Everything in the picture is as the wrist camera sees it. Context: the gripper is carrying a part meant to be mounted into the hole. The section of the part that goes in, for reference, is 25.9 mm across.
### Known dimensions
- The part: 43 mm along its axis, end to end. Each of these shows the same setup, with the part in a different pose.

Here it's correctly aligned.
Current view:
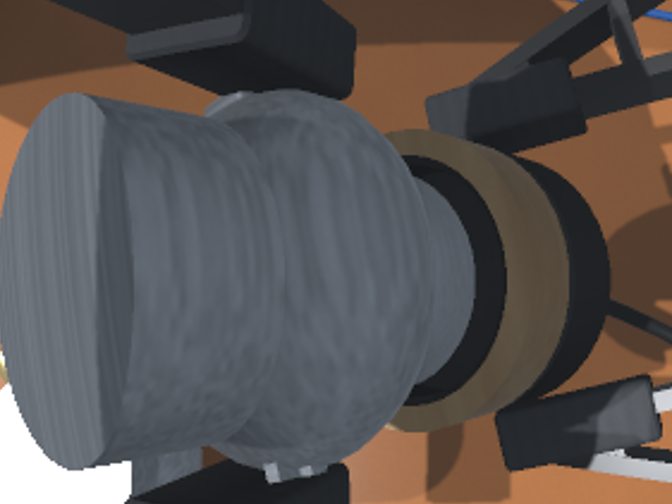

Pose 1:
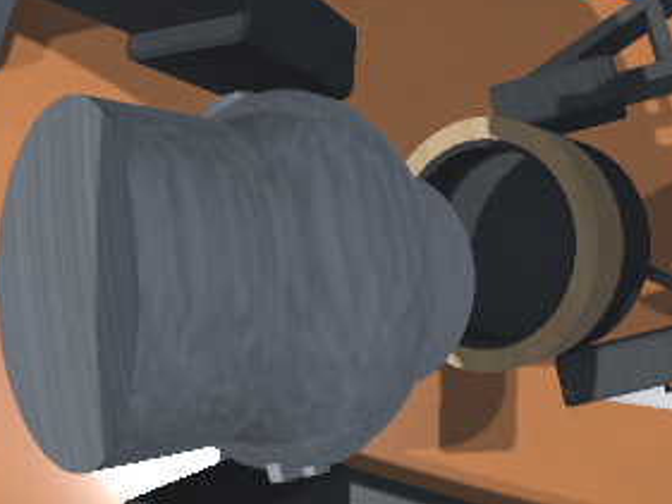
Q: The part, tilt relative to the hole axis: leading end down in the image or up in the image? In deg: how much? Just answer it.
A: 2 deg down
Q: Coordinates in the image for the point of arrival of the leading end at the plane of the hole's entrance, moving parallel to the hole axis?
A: (478, 273)

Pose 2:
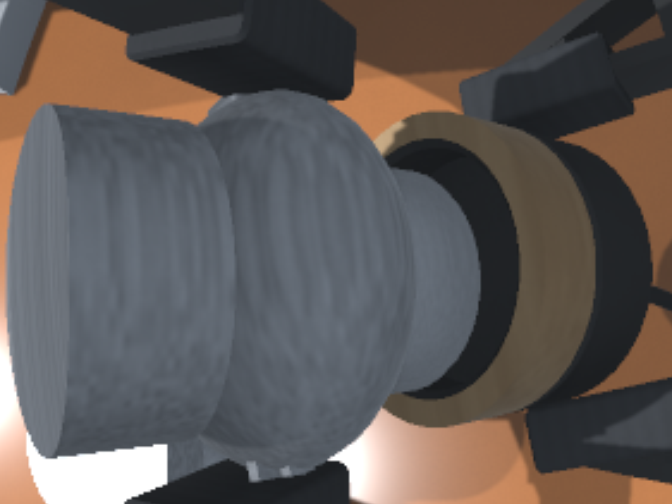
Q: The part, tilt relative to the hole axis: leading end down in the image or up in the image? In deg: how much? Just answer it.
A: 0 deg
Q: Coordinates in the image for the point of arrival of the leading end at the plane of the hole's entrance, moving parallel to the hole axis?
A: (409, 280)

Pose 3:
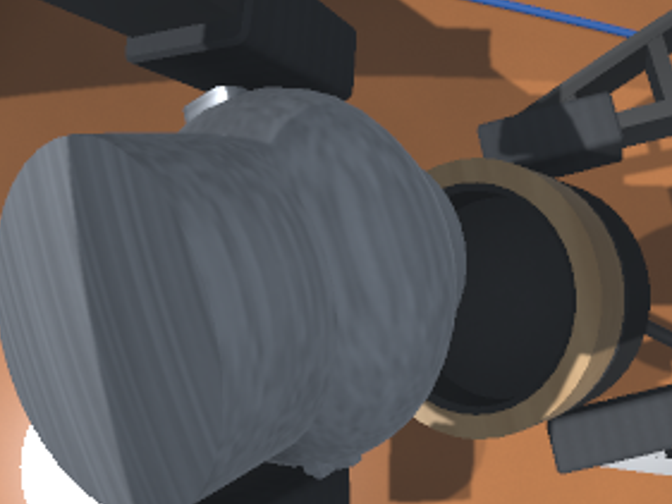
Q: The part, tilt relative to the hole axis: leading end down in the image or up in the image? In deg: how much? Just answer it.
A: 10 deg up
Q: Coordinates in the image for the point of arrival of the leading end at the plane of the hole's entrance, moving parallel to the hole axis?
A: (425, 258)

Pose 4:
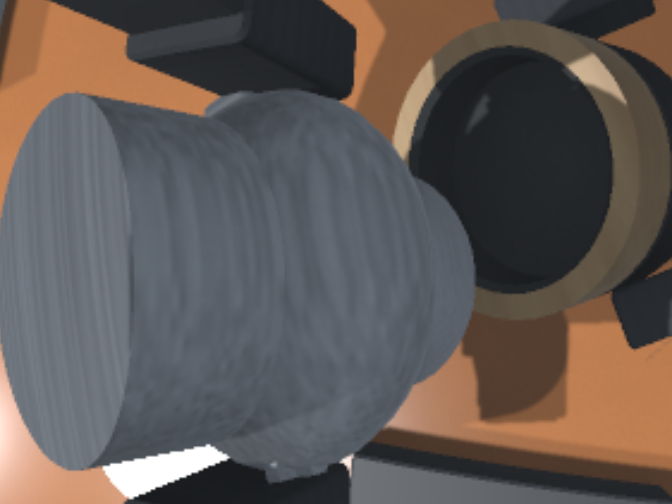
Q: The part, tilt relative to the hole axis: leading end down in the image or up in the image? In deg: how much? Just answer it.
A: 8 deg down
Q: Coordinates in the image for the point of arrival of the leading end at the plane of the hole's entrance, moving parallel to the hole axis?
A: (448, 268)

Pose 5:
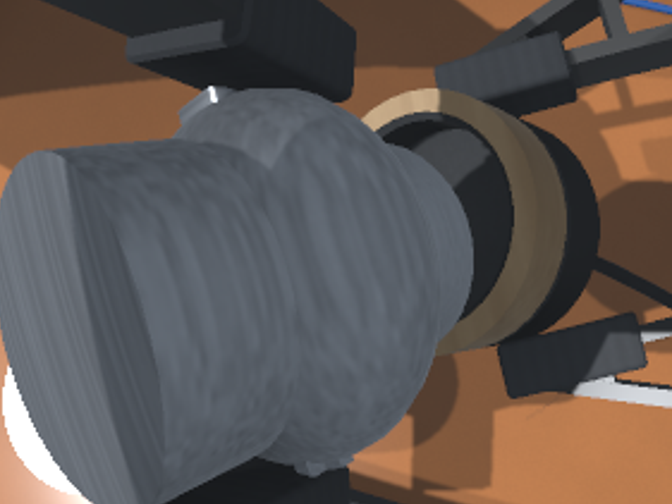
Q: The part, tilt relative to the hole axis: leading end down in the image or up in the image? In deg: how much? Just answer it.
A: 11 deg up
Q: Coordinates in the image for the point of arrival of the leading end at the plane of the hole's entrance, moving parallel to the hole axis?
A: (439, 252)

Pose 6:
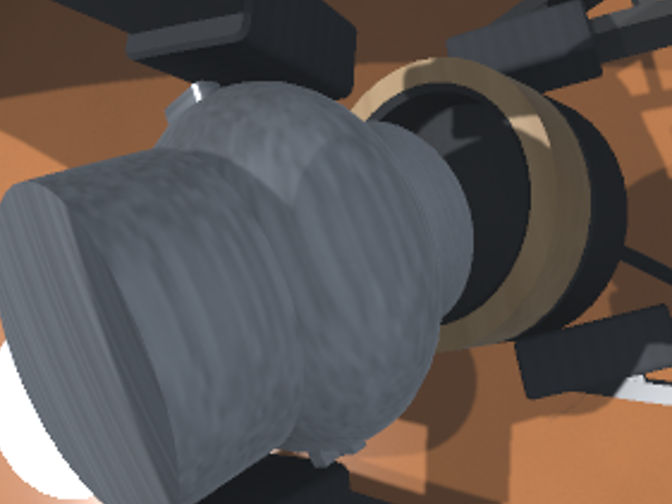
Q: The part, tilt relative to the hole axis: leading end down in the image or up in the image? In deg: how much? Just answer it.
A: 17 deg up
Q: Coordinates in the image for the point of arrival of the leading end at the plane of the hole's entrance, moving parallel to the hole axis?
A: (411, 228)

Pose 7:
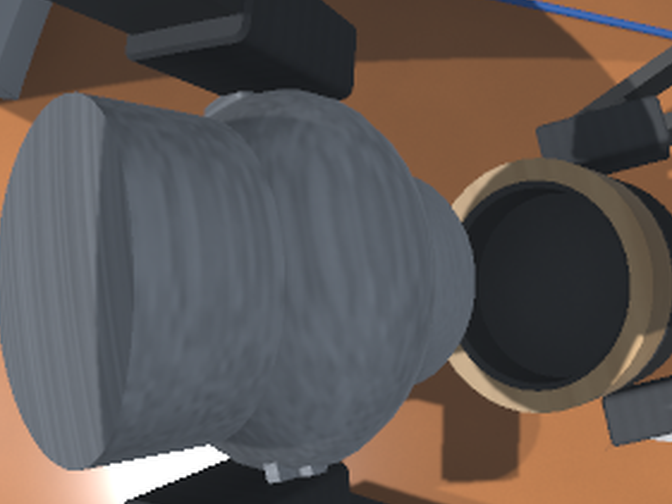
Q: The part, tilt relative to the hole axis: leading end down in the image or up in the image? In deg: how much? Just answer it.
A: 0 deg
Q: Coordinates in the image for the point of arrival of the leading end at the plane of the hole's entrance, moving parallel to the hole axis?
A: (494, 280)
